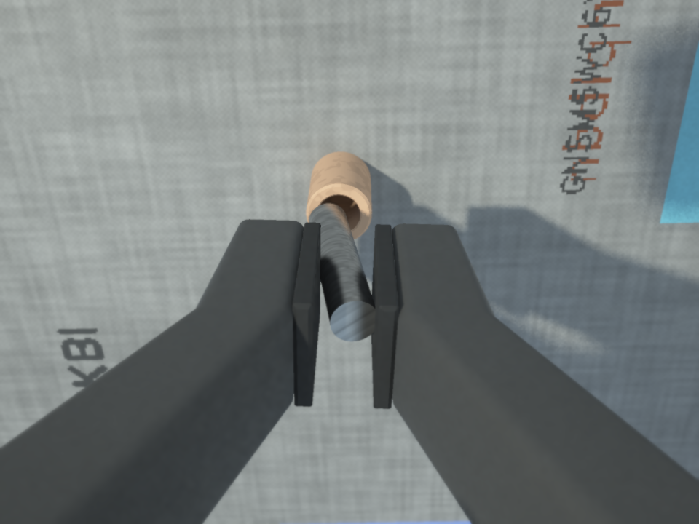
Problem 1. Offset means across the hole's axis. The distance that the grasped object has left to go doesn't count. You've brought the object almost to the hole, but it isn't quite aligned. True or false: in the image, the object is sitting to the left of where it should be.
True
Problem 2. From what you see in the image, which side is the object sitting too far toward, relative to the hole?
The left
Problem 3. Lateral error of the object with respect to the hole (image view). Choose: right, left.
Left
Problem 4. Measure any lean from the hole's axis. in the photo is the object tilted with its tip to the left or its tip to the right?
left
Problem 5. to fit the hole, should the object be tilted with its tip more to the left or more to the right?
right
